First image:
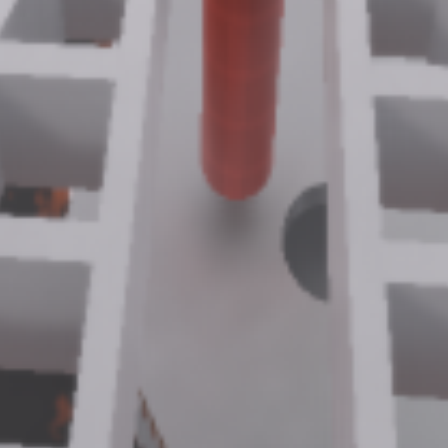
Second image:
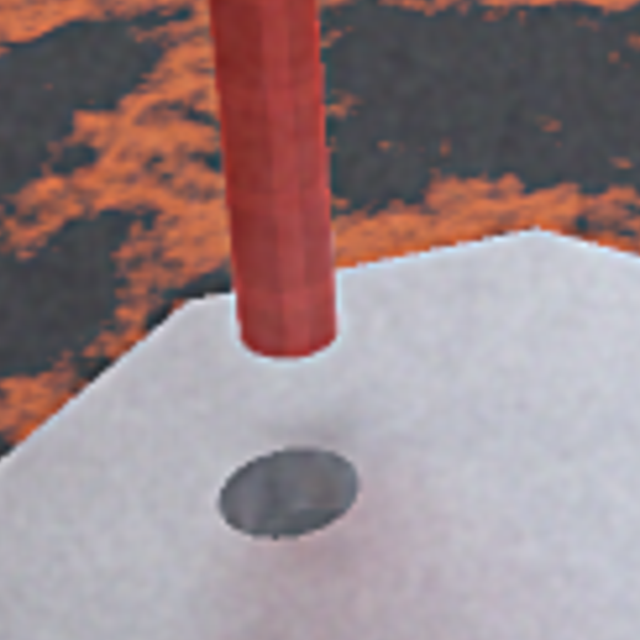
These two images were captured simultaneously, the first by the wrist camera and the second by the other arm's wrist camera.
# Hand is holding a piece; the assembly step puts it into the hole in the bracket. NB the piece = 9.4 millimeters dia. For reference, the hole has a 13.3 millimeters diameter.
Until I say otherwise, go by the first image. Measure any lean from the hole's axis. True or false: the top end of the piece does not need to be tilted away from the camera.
True
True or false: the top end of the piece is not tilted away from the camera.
False
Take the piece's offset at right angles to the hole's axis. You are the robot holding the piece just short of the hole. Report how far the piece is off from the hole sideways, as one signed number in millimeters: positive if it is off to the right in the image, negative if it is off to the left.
-13.3 mm
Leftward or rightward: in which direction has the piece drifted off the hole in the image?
Leftward
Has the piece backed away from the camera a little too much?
Yes
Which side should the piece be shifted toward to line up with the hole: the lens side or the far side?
the lens side
